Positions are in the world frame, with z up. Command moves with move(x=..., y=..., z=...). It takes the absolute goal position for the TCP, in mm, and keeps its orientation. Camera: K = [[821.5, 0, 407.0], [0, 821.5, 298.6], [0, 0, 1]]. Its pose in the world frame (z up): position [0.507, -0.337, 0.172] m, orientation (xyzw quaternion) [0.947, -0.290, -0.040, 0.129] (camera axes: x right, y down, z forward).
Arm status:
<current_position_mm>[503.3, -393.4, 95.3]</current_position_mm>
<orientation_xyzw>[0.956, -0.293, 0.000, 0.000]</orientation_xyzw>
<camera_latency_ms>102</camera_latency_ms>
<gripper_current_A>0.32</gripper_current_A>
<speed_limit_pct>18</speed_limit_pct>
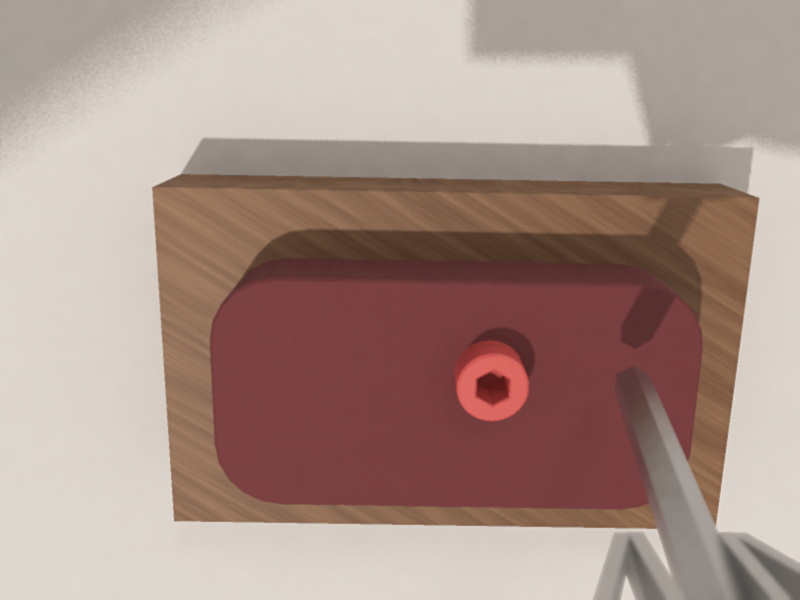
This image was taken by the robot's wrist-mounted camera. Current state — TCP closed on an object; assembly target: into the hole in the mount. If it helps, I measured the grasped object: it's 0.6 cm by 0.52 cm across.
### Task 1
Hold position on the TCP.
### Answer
move(x=503.3, y=-393.4, z=95.3)
